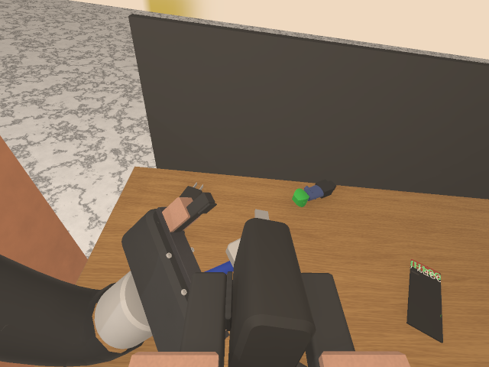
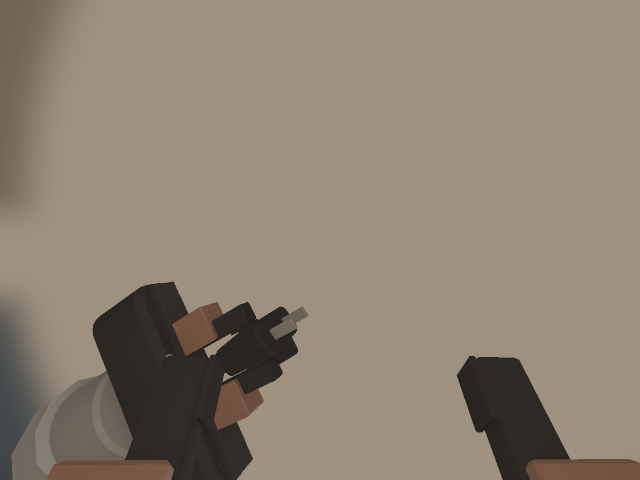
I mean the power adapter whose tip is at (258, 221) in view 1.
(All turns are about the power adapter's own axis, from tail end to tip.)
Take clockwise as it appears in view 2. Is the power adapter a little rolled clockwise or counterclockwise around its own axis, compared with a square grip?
counterclockwise
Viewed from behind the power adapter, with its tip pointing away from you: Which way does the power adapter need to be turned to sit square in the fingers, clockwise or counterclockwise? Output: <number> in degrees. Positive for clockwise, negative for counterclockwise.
-10.9
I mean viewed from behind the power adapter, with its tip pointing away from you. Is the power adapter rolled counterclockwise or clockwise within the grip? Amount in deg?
10.9° clockwise
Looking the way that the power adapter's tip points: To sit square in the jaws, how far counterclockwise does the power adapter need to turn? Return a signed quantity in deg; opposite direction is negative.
10.9
